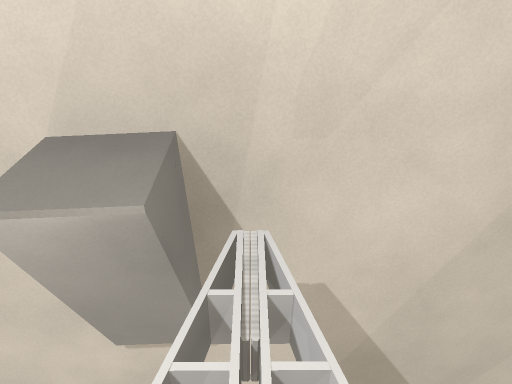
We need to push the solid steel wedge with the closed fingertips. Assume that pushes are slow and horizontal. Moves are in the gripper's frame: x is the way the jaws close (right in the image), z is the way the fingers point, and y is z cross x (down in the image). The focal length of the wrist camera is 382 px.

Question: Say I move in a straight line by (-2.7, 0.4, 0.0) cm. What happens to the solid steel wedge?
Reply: It slides along with almost no turn.

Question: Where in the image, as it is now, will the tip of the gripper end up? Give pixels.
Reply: (157, 261)
